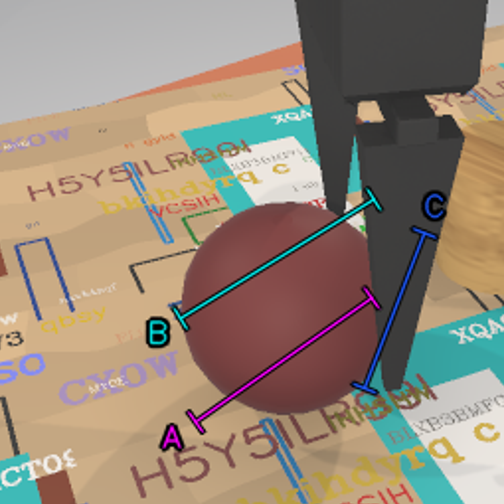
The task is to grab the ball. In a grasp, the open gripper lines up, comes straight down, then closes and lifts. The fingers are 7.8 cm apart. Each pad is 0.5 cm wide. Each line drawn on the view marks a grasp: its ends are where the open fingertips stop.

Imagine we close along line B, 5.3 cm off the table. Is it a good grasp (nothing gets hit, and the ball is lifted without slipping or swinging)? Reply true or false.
false
